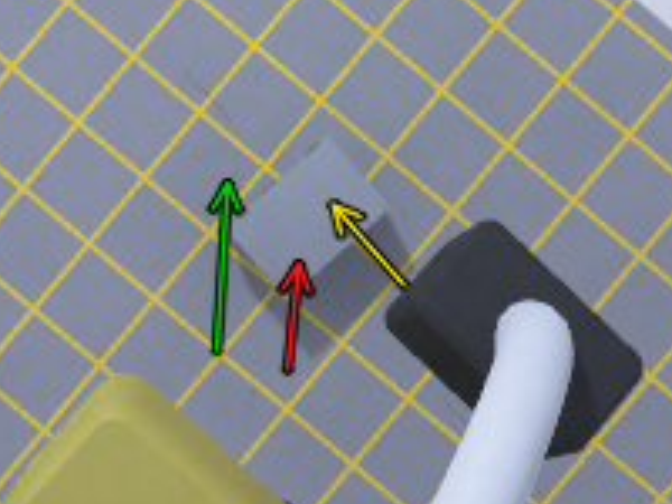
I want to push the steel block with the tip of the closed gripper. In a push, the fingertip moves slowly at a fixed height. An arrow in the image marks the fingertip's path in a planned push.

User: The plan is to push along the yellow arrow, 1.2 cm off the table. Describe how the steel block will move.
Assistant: It slides, and turns counterclockwise by about 25° (seen from above).
